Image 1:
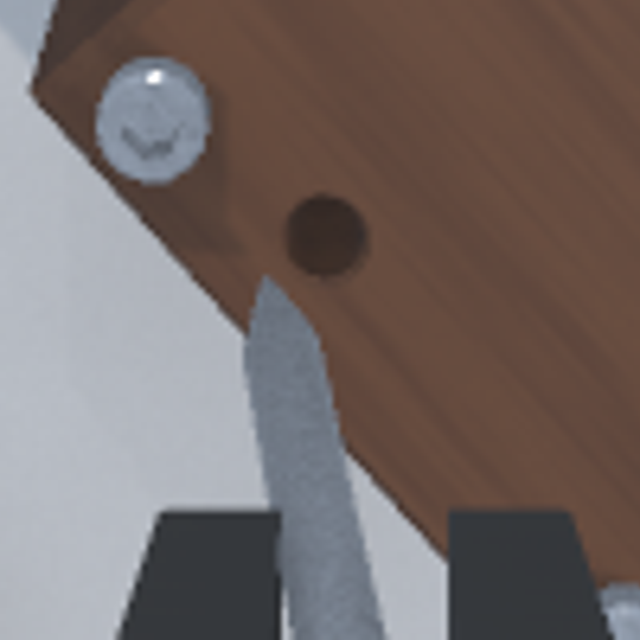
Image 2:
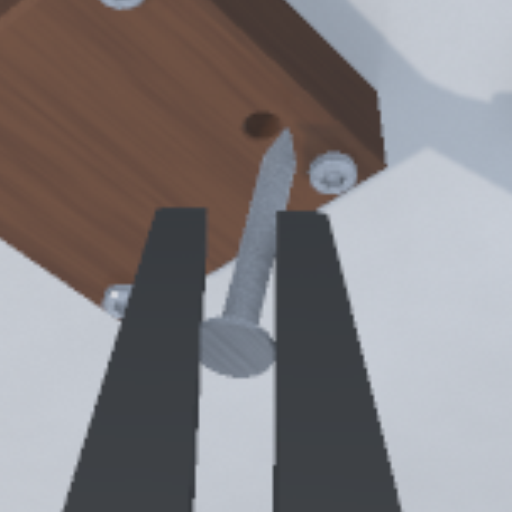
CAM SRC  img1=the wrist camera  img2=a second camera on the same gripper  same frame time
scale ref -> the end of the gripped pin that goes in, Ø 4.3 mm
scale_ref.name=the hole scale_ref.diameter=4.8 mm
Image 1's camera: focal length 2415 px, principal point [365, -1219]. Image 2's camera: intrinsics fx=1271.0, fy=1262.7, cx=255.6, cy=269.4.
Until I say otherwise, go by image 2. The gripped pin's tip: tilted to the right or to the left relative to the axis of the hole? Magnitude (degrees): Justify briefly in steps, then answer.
Tip at [287, 129]
30 mm back along its center line: [246, 292]
If it were straight, that would be at [295, 295]
The difference has a component of 47.9 px to the left
At about 8.52 px/mm, that's 47.9 / 8.52 = 5.6 mm
Its tail end leans asin(5.6 / 30) = 11° that way, so its tip points to the right
=> 11° right

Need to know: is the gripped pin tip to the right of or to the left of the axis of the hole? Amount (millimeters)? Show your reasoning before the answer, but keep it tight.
Tip at [287, 129], hole at [262, 127]
Gap along the axis ≈ 1.9 mm
Pushed straight in, it lands at [286, 120]
Its miss has a component of 24.7 px to the right
Scale that way ≈ 7.42 px/mm
Offset = 24.7 / 7.42 = 3.3 mm
=> 3.3 mm right

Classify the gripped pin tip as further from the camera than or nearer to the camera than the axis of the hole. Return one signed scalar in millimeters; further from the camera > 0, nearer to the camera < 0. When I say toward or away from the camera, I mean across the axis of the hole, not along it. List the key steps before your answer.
Image 2: tip at [287, 129], hole at [262, 127]
Image 1: tip at [266, 281], hole at [323, 241]
Let g be the gap along the axis, d the offset away from image 2's camera, and s the offset to the right in image 2
s ≈ 3.3 mm
In image 2 it looks 0.3 mm out along the axis: 0.65 g + 0.76 d - 0.01 s = 0.3
In image 1 it looks 2.3 mm out along the axis: 0.52 g - 0.85 d + 0.11 s = 2.3
Solving: g = 1.9 mm, d = -1.1 mm
=> -1.1
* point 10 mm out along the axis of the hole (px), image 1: [315, 351]
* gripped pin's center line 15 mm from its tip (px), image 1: [302, 456]
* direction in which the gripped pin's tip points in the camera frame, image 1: [-0.16, 0.00, 0.99]
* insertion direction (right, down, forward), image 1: [0.02, 0.00, 1.00]
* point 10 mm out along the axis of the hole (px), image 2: [263, 177]
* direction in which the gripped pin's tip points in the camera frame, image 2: [0.17, -0.72, 0.67]
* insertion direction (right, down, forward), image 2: [-0.01, -0.73, 0.69]
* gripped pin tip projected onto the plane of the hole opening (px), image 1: [268, 262]
